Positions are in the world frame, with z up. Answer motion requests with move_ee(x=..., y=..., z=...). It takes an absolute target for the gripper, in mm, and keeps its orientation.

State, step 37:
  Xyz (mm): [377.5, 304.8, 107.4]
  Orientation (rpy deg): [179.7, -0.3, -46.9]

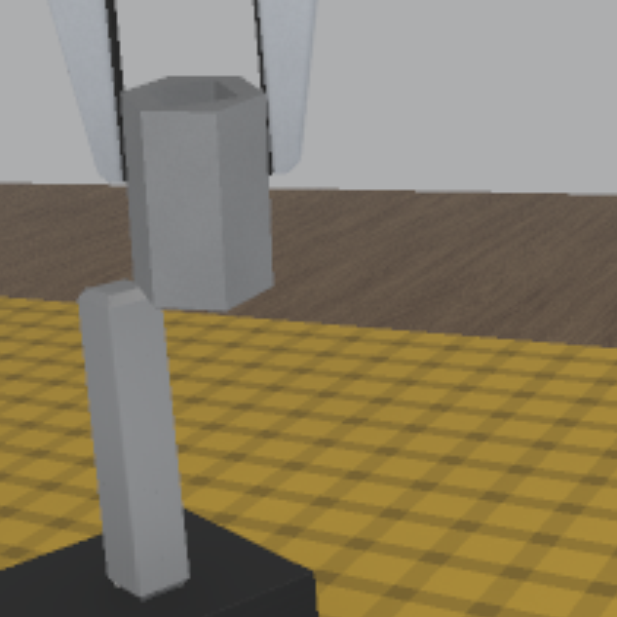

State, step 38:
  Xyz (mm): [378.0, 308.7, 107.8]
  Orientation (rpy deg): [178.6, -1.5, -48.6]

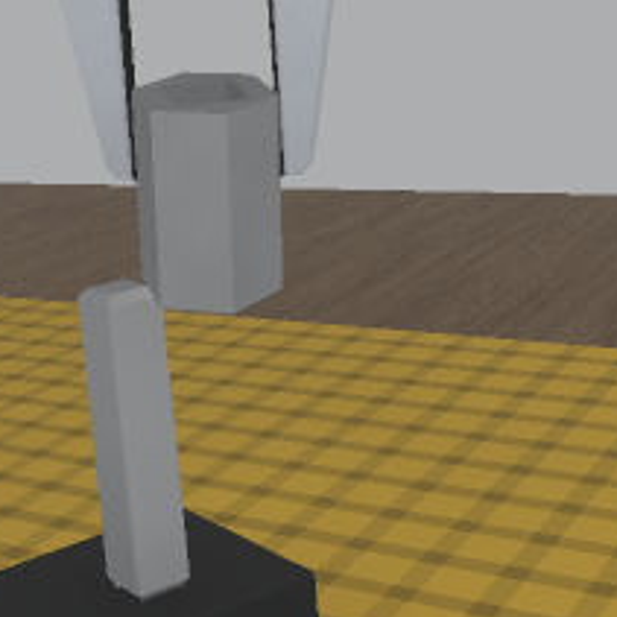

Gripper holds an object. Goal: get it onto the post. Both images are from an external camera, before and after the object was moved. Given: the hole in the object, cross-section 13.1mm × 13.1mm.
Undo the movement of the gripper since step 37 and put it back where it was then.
move_ee(x=377.5, y=304.8, z=107.4)
